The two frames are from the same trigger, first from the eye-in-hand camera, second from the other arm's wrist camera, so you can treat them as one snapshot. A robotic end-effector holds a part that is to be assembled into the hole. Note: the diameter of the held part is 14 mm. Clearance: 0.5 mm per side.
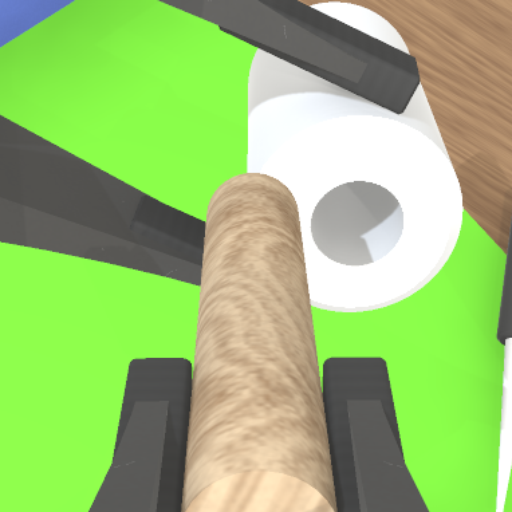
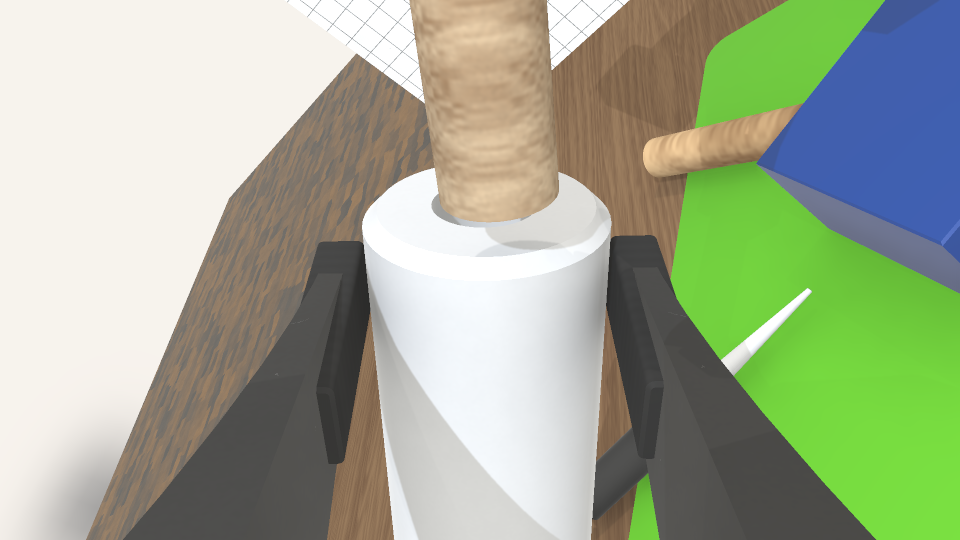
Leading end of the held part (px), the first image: [252, 217]
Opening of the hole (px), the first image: [357, 224]
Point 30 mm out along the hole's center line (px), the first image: [374, 317]
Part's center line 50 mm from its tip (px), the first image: [256, 367]
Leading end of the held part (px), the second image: [499, 192]
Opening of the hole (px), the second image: [484, 203]
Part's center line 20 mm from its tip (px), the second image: [480, 21]
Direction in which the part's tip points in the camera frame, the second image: [0.11, 0.84, 0.53]
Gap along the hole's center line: 10 mm
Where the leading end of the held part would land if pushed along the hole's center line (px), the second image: [499, 265]
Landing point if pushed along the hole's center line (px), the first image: [252, 191]
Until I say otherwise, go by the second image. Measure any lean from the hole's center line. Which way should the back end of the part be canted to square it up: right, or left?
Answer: It should be canted right.
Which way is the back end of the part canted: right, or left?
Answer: It's canted left.
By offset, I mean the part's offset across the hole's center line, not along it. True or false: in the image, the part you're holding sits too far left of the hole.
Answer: False
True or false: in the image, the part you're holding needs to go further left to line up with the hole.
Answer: True
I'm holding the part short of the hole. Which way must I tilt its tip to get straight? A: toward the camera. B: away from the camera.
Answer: A
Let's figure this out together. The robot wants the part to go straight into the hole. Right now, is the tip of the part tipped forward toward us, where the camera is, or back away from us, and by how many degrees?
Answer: Back away from us, 2 degrees.
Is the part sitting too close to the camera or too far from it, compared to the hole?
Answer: Too close
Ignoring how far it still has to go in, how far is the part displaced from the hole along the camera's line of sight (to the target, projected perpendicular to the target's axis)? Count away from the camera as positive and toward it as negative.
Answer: -18 mm
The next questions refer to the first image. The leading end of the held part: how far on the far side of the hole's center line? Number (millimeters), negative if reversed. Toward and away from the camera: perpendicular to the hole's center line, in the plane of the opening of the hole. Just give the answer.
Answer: -8
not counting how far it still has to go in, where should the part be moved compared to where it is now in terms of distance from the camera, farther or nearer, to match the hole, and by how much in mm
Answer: farther, 8 mm
